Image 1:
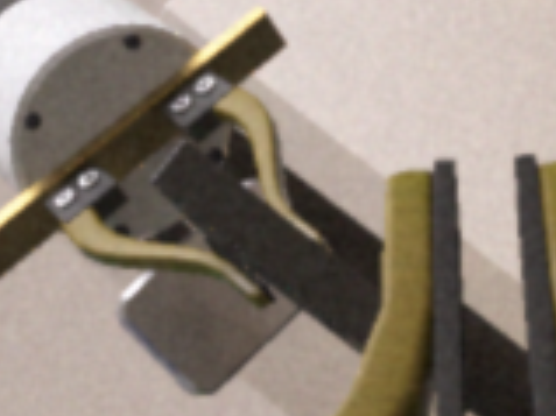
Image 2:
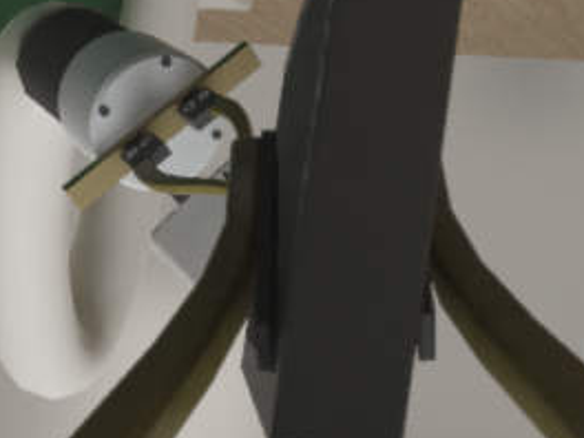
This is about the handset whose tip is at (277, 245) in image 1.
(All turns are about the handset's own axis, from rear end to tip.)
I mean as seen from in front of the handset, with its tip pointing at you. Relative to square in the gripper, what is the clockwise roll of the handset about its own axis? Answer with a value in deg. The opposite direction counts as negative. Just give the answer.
-11.4
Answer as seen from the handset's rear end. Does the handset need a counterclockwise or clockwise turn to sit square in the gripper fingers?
Counterclockwise
